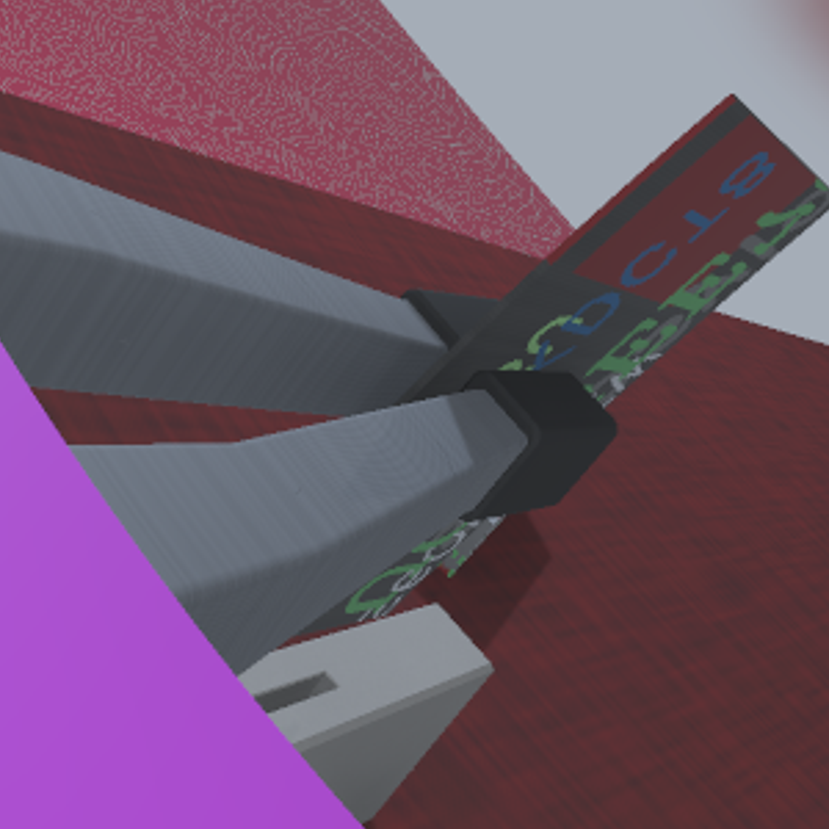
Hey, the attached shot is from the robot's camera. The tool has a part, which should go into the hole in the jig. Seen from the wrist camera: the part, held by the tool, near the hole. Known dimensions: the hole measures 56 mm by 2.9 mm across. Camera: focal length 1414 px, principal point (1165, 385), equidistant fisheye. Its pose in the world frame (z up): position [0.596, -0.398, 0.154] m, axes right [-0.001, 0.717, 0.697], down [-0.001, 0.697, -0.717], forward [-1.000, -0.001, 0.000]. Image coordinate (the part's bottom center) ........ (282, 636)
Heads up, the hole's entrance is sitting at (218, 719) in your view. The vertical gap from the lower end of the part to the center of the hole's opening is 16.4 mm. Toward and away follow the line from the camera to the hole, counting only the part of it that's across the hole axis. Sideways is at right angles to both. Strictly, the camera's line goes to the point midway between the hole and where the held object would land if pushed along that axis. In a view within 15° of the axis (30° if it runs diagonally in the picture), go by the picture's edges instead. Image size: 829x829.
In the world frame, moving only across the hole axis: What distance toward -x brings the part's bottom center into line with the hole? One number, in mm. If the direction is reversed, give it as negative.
0.1
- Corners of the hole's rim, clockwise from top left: (69, 759), (326, 672), (338, 687), (83, 779)

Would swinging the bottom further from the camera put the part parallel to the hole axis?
Yes

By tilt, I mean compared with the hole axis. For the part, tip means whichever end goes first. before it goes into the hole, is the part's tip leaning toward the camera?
yes

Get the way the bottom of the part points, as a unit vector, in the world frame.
[0.06, -0.09, -0.99]

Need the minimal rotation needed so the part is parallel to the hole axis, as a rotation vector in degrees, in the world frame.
[5, 4, 0]
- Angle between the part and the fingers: 94°
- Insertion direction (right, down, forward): [-0.70, 0.72, 0.00]

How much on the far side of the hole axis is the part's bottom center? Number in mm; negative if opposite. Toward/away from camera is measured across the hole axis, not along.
-0.2

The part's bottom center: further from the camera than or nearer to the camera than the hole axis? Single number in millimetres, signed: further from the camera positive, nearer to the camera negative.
-0.2
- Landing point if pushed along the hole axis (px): (220, 722)

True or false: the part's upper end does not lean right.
false

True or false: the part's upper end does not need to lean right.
true
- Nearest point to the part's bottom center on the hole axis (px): (280, 633)

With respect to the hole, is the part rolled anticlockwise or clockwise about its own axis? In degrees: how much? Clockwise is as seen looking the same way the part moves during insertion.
0°
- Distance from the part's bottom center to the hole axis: 0.5 mm
